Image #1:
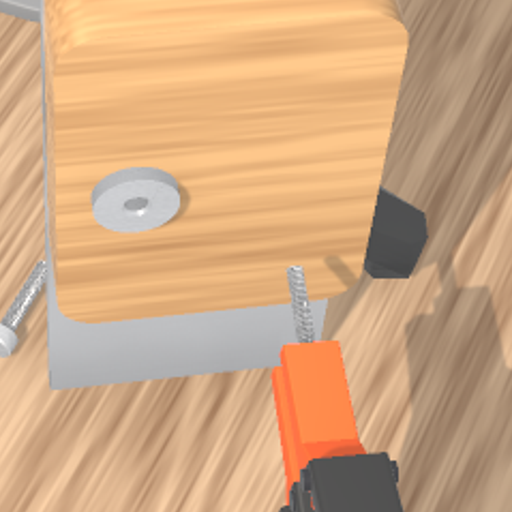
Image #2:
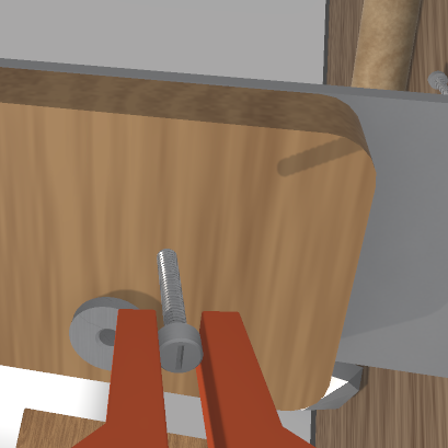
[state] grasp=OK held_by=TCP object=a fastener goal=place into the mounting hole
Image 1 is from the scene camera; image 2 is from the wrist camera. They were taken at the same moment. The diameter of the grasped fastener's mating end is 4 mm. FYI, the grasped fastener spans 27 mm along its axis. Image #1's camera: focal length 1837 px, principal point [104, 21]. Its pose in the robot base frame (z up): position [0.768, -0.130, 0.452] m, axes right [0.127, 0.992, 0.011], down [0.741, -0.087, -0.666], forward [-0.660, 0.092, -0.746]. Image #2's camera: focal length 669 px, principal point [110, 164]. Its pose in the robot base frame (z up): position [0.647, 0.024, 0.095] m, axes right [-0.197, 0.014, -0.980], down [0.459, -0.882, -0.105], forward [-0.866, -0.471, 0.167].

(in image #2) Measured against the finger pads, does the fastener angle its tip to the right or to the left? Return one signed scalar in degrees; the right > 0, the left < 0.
0

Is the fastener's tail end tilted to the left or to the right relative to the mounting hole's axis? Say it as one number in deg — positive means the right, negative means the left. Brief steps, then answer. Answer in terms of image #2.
Tip at [166, 256]
20 mm back along its center line: [175, 327]
If it were straight, that would be at [152, 324]
The difference has a component of 23.9 px to the right
At about 5.96 px/mm, that's 23.9 / 5.96 = 4.0 mm
Its tail end leans asin(4.0 / 20) = 12° that way, so its tip points to the left
Answer: 12

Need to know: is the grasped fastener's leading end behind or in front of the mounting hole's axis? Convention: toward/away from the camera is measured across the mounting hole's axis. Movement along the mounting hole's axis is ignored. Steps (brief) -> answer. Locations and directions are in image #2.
Image #2: tip at [166, 256], mounting hole at [109, 339]
Image #1: tip at [294, 268], mounting hole at [136, 206]
Let g be the gap along the axis, d the offset away from image #2's camera, and s the offset to the right in image #2
s ≈ 7.4 mm
In image #2 it looks -18.4 mm out along the axis: 0.69 g + 0.72 d - 0.02 s = -18.4
In image #1 it looks 19.8 mm out along the axis: 0.81 g - 0.17 d + 0.56 s = 19.8
Solving: g = 11.7 mm, d = -36.5 mm
Answer: in front
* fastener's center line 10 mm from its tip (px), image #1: [301, 309]
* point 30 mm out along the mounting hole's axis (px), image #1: [156, 320]
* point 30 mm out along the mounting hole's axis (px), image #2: [79, 442]
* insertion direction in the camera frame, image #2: [0.20, -0.46, 0.87]
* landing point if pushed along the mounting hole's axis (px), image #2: [173, 223]
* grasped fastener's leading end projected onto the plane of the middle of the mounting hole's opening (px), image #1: [284, 226]
